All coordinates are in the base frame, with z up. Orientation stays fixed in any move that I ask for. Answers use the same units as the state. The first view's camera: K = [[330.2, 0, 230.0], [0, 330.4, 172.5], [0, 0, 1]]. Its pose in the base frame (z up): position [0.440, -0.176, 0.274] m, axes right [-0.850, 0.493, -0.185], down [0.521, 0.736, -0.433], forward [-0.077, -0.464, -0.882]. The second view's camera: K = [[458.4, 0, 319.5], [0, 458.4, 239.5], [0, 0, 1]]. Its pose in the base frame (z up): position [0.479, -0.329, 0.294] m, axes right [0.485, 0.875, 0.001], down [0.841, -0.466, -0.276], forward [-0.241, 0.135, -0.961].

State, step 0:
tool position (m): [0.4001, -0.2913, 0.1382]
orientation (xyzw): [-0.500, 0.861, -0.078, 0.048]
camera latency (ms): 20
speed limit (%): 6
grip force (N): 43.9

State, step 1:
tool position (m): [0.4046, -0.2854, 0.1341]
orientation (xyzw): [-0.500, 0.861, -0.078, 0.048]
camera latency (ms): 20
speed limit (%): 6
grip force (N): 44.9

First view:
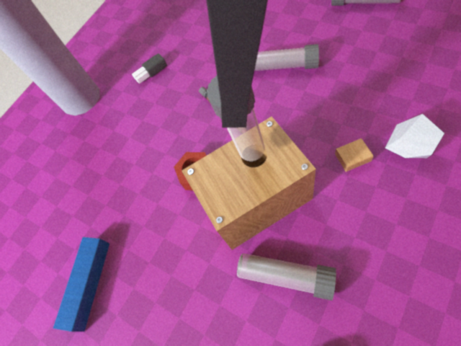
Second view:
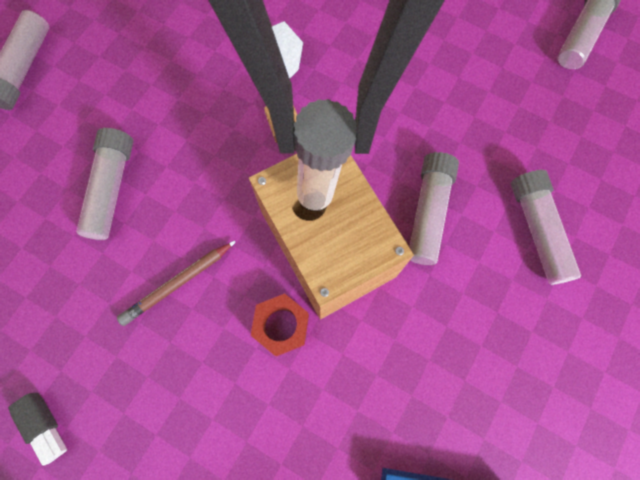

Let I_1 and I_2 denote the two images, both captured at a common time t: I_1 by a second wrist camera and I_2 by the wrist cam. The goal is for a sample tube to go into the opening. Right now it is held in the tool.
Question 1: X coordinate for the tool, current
0.4046 m
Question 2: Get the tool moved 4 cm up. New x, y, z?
[0.4046, -0.2854, 0.1741]
